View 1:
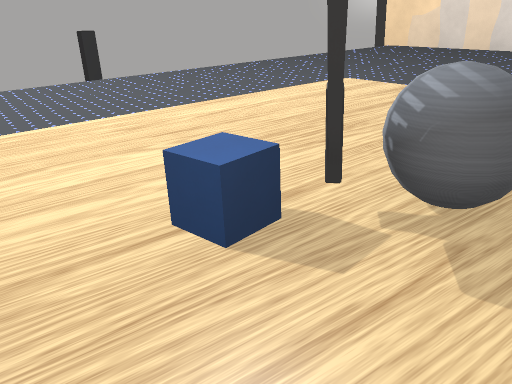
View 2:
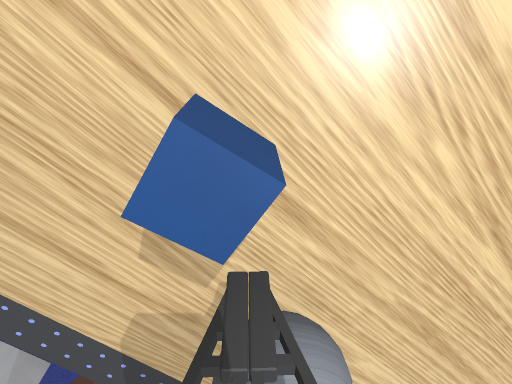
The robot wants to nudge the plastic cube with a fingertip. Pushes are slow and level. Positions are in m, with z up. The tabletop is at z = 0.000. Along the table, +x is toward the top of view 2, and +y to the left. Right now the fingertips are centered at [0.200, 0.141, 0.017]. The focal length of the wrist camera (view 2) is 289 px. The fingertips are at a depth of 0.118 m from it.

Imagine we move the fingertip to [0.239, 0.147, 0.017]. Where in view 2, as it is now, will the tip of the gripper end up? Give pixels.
[231, 193]

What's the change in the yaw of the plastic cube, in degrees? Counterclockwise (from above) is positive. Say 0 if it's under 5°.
0
